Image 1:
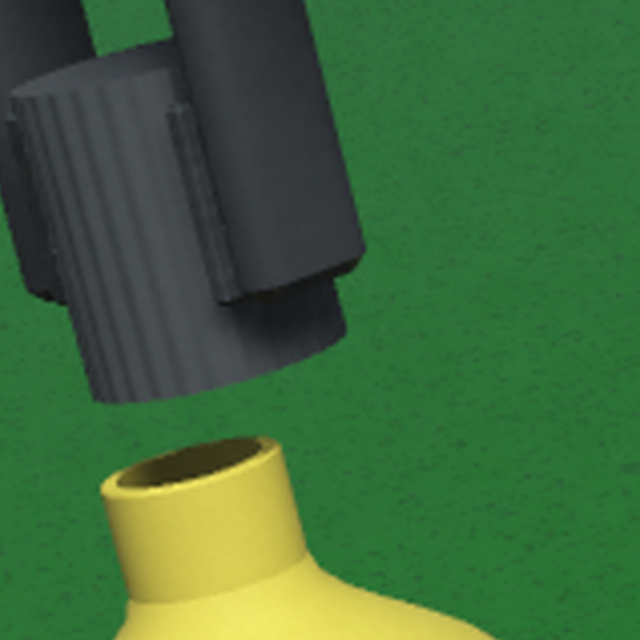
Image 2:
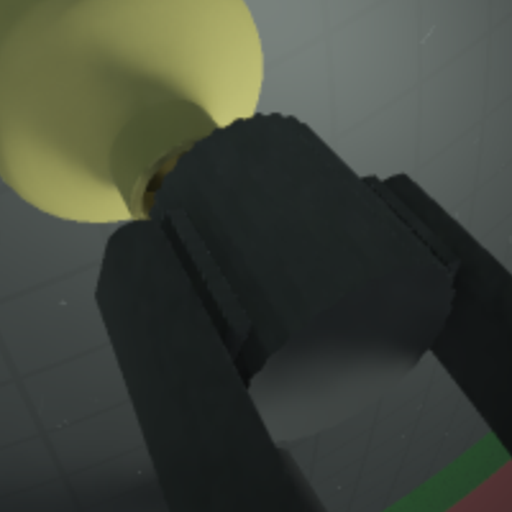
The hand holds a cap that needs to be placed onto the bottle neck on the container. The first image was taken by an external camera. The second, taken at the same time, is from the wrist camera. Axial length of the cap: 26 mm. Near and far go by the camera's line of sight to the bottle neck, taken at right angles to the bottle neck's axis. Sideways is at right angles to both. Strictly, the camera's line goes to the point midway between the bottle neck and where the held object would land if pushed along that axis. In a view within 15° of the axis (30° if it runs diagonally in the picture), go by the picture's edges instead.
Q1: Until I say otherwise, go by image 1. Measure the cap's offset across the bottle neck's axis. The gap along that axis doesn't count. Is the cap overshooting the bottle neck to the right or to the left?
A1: right

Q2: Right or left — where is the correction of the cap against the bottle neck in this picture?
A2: Left
